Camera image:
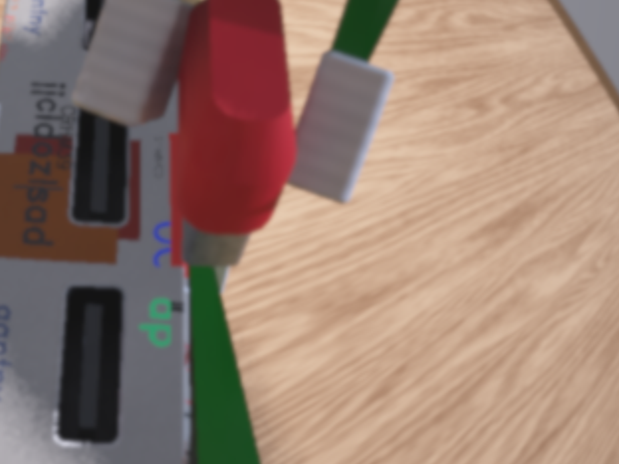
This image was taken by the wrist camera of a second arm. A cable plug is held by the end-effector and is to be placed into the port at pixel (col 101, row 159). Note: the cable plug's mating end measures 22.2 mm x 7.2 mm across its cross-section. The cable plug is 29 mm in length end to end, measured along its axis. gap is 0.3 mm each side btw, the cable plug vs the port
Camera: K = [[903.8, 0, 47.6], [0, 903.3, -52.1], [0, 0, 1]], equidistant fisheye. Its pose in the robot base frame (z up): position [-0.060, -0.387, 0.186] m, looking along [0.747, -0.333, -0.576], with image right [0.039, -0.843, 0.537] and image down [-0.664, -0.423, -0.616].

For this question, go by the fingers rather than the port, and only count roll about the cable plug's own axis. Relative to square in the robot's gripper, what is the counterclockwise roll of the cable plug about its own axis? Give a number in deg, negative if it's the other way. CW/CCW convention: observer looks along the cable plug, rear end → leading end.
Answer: 21
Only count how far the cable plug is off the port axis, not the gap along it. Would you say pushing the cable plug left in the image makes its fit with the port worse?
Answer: No
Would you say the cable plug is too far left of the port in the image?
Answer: No
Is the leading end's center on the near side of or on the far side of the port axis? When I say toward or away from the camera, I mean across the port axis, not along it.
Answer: Near side
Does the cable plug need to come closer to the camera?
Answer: No.
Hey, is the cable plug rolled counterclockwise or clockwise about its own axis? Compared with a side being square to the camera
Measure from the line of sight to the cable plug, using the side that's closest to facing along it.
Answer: Counterclockwise
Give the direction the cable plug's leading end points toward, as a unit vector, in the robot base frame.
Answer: [0.05, -0.54, -0.84]
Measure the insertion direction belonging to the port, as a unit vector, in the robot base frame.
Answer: [0.00, -0.54, -0.84]
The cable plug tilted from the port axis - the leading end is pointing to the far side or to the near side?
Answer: Far side
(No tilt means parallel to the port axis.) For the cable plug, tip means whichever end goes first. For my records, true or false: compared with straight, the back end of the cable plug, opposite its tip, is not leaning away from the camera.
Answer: True
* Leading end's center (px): x=210, y=189
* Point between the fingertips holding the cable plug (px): x=215, y=147
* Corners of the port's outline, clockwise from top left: x=78, y=99, x=128, y=101, x=125, y=224, x=70, y=222
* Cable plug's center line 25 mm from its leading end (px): x=243, y=68
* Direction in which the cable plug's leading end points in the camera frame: [0.00, 0.71, 0.70]
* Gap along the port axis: 15 mm
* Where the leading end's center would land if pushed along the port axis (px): x=195, y=248
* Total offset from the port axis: 20 mm
